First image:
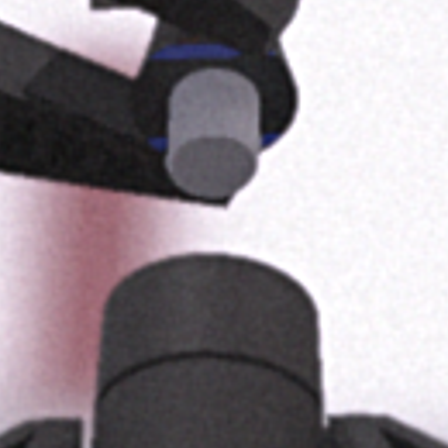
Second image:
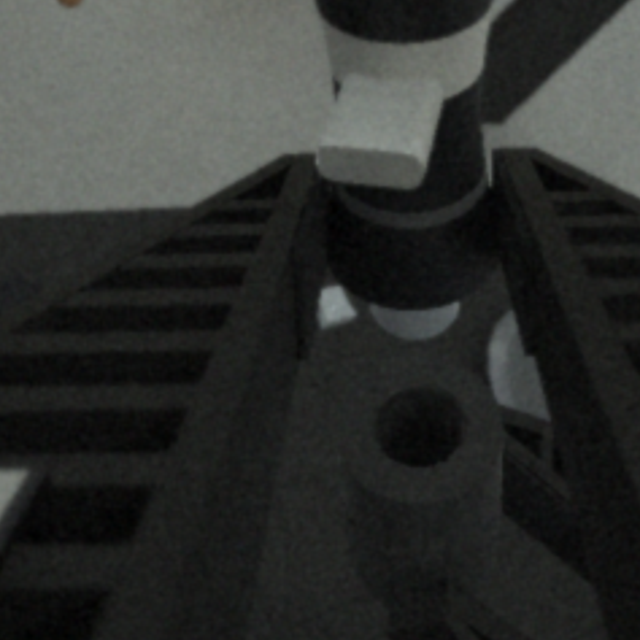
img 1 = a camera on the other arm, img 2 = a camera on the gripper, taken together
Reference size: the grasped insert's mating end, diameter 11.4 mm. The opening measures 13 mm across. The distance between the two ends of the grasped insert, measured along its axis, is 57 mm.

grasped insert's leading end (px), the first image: (213, 167)
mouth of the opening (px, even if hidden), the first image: (210, 324)
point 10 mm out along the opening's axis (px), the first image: (211, 256)
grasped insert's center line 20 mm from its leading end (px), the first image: (214, 63)
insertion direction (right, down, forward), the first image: [-0.07, 0.76, -0.65]
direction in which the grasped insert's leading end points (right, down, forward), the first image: [-0.07, 0.76, -0.65]
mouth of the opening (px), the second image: (418, 423)
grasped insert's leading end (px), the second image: (414, 305)
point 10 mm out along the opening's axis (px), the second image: (417, 379)
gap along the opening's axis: 24.9 mm
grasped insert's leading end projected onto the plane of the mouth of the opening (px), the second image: (418, 423)
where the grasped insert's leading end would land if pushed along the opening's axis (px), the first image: (210, 324)
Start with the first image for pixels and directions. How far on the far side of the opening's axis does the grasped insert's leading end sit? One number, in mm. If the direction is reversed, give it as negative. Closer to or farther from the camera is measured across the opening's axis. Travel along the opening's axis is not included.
0.0
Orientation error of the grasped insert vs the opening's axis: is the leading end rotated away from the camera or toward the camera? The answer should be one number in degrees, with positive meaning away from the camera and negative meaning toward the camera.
0
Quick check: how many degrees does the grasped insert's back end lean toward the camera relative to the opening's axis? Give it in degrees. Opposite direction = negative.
0
